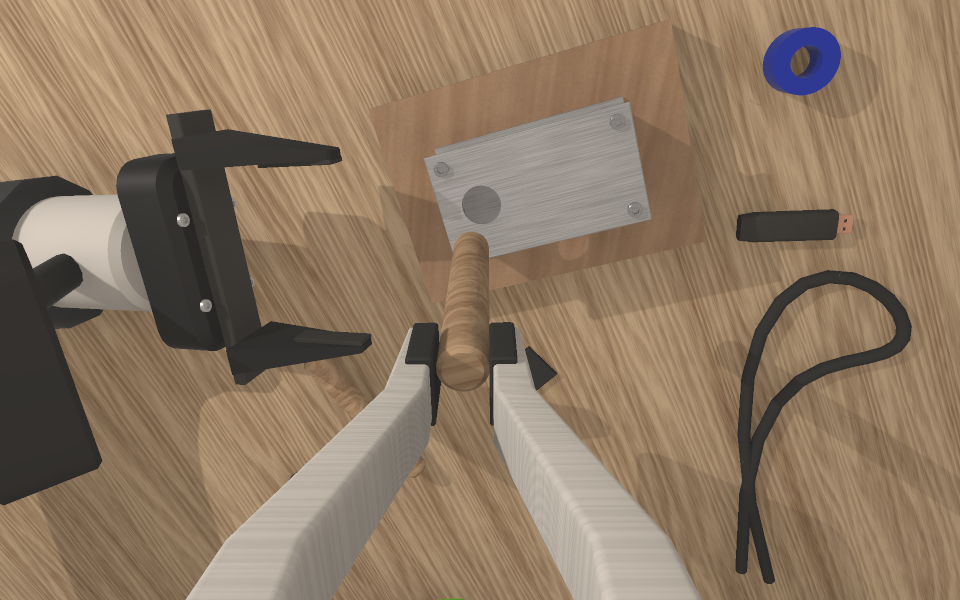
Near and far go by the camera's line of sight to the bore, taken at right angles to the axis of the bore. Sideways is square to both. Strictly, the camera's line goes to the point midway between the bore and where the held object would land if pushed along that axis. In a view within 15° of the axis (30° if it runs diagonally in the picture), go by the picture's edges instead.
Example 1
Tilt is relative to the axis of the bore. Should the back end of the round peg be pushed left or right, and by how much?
Left, 6°

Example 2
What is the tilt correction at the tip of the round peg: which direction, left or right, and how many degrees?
Right, 6°

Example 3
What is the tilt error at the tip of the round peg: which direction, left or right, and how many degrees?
Left, 6°

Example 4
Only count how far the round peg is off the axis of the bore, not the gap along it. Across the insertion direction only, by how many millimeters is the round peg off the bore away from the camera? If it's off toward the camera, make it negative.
+8 mm
